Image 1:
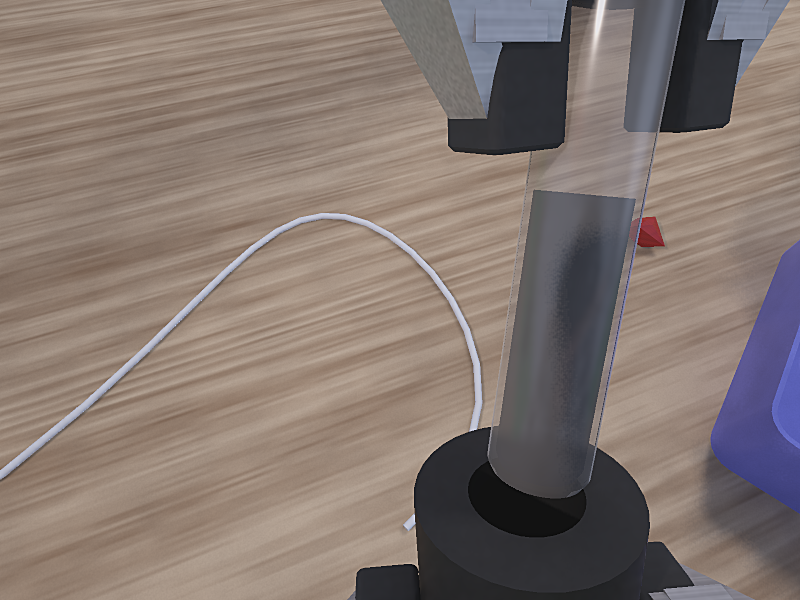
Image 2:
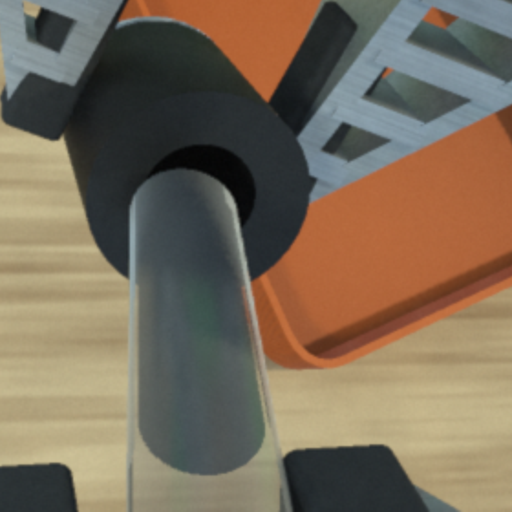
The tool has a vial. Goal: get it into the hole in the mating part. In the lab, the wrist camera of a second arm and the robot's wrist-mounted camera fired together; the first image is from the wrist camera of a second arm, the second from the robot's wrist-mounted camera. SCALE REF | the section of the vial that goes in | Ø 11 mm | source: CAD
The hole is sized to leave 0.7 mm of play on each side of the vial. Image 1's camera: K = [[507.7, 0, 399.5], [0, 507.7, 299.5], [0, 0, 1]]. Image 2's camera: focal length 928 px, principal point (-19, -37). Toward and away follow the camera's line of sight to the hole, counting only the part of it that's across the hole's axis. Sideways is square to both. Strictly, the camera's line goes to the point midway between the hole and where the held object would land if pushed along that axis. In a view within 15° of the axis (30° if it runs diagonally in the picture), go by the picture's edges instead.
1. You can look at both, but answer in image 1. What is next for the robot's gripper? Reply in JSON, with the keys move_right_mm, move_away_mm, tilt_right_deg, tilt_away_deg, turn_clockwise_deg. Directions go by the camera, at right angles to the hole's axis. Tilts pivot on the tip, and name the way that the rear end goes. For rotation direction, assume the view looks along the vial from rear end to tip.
{"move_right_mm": -1.1, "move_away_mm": -1.9, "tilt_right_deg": -6, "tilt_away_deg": -10, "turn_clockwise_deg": 0}
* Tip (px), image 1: (536, 470)
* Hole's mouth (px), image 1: (525, 491)
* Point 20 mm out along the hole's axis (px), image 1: (531, 321)
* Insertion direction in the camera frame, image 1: [0.06, 0.93, 0.36]
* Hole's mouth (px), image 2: (198, 197)
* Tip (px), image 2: (182, 211)
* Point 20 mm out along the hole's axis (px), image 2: (259, 310)
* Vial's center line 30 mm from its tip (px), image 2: (201, 428)
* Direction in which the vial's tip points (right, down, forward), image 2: [0.16, -0.29, 0.94]
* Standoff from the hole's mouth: 1.4 mm
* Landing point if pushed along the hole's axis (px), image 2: (179, 204)
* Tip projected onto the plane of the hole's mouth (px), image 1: (536, 481)
